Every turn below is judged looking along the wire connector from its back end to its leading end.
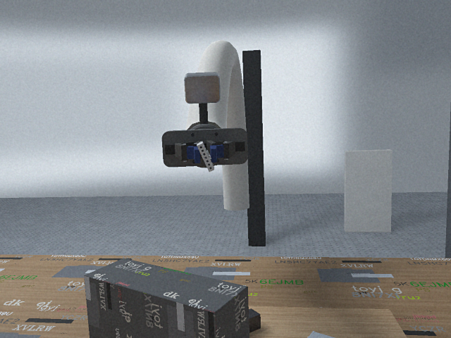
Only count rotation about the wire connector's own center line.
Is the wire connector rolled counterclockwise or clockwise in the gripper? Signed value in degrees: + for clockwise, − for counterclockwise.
22
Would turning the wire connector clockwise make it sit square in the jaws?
no
